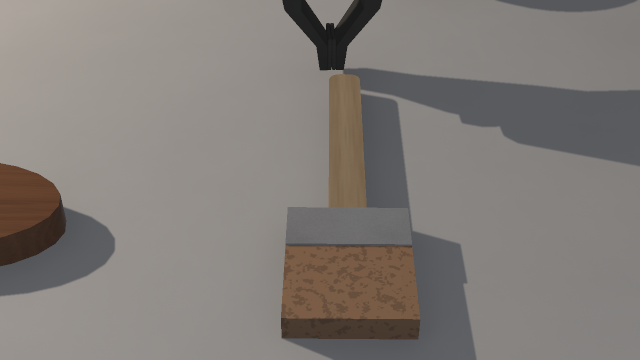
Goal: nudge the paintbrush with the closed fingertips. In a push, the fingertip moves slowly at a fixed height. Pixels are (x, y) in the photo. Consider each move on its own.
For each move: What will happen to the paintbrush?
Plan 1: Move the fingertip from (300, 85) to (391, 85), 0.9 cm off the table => It slides, and turns clockwise by about 20° (seen from above).
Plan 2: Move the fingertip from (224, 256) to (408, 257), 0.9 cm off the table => It slides, and turns counterclockwise by about 30° (seen from above).
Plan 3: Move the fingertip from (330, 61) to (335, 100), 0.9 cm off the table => It slides along with almost no turn.
